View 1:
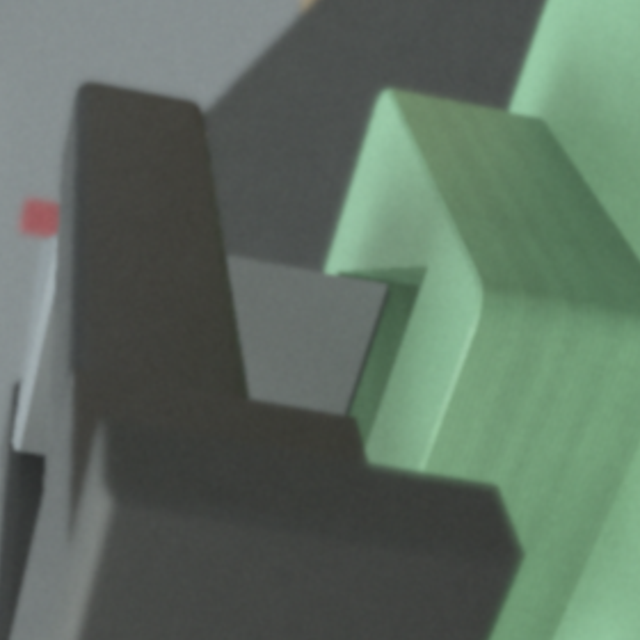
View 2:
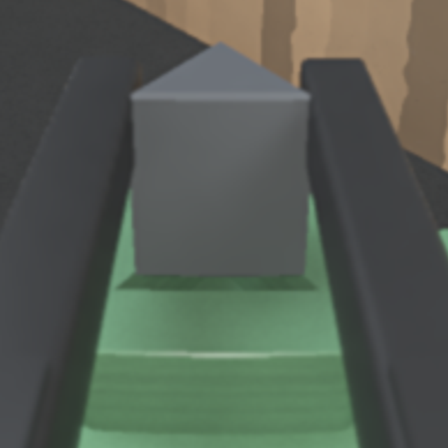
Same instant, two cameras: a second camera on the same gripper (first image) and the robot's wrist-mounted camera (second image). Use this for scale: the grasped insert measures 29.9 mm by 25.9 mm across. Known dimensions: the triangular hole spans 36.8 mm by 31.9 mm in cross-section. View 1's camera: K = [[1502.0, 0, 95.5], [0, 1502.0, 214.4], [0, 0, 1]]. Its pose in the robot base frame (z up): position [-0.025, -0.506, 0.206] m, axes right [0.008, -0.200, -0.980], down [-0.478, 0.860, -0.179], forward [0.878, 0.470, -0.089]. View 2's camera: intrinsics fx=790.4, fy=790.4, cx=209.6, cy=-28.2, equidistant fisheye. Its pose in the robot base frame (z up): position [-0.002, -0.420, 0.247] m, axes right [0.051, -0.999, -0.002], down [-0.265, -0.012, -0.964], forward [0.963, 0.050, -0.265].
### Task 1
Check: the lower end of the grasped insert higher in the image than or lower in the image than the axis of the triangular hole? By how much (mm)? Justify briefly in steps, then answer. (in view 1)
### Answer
Leading end at x=345, y=360, triangular hole at x=363, y=358
Gap along the axis ≈ 2.7 mm
Pushed straight in, it lands at x=367, y=364
Its miss has a component of 5.0 px down in the image
Scale that way ≈ 8.63 px/mm
Offset = 5.0 / 8.63 = 0.6 mm
So: 0.6 mm lower
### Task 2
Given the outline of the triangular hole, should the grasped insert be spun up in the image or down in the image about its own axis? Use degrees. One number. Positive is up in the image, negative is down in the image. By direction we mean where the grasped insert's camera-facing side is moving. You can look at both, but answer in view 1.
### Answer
0
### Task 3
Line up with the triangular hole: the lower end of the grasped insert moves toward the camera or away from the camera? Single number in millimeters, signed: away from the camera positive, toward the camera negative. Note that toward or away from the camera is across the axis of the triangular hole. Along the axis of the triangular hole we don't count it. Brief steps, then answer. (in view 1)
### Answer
View 1: leading end at x=345, y=360, triangular hole at x=363, y=358
View 2: leading end at x=220, y=251, triangular hole at x=217, y=257
Let g be the gap along the axis, d the offset away from view 1's camera, and s the offset downward in view 1
s ≈ 0.6 mm
In view 1 it looks 2.0 mm out along the axis: 0.96 g + 0.28 d = 2.0
In view 2 it looks 0.4 mm across the axis (right is positive): -0.49 d - 0.87 s = 0.4
Solving: g = 2.6 mm, d = -1.9 mm
So: 1.9
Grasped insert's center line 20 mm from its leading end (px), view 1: x=176, y=330
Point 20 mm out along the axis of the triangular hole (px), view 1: x=197, y=328
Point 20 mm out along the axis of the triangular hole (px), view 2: x=218, y=166
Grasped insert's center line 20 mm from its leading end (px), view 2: x=220, y=158
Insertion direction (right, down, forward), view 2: [0.00, 0.96, 0.27]
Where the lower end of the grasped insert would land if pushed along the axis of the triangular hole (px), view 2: x=219, y=263
